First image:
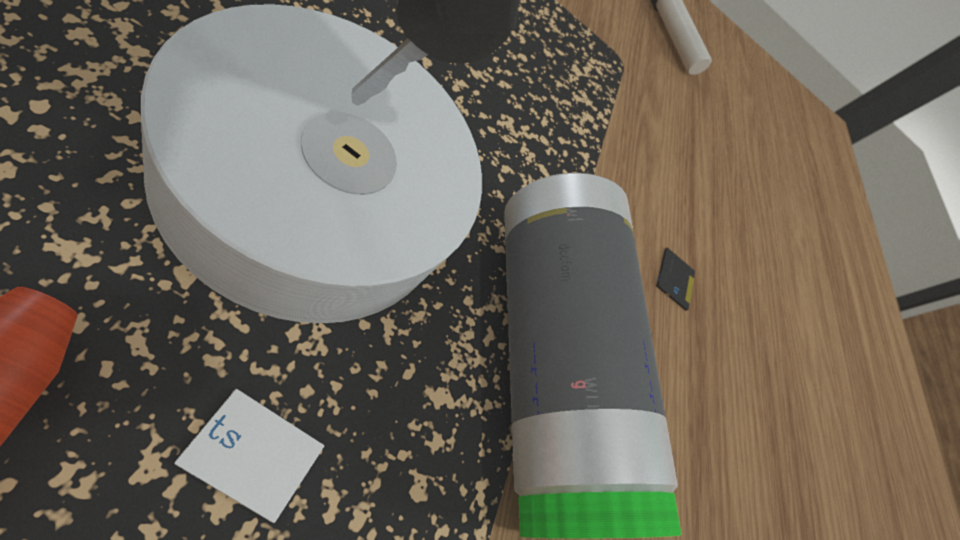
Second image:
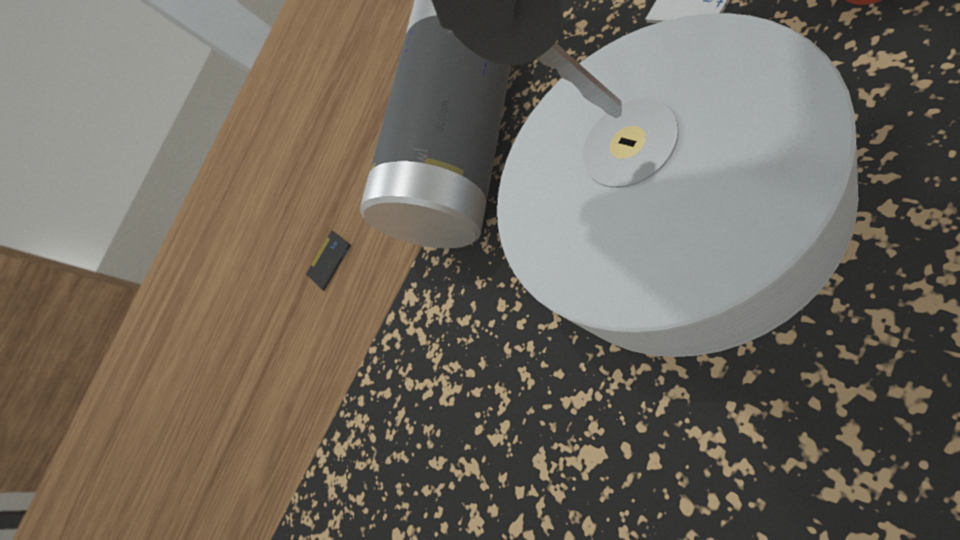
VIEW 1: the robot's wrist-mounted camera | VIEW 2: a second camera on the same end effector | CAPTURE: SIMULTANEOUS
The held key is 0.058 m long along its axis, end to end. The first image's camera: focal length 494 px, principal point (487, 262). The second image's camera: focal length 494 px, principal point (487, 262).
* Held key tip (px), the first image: (355, 101)
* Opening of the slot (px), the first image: (351, 151)
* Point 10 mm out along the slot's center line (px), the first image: (360, 133)
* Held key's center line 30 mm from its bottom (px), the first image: (418, 46)
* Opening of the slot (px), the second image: (627, 142)
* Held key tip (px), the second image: (619, 114)
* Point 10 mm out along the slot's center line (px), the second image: (615, 125)
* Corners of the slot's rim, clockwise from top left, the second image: (621, 136), (637, 141), (633, 147), (617, 143)
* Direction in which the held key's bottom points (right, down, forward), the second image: [0.76, 0.37, 0.53]
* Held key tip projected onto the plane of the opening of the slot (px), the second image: (641, 147)
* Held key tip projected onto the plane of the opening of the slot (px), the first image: (337, 139)
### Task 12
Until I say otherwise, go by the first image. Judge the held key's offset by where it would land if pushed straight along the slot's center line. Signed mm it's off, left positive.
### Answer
5 mm
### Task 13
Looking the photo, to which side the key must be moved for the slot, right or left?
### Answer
Right
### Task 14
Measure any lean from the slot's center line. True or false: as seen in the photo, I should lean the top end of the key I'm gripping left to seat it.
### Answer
True
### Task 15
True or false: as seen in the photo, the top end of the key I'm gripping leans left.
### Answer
False
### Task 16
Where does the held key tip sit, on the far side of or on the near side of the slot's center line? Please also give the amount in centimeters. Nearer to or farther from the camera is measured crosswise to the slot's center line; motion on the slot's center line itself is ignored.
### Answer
Far side, 0.2 cm
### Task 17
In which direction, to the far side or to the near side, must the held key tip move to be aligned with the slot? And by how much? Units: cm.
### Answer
Near side, 0.2 cm
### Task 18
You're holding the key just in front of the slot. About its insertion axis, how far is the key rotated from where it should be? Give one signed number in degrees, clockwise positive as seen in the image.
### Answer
-28°
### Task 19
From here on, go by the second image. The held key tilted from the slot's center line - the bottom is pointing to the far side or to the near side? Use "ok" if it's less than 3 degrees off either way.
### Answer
Near side
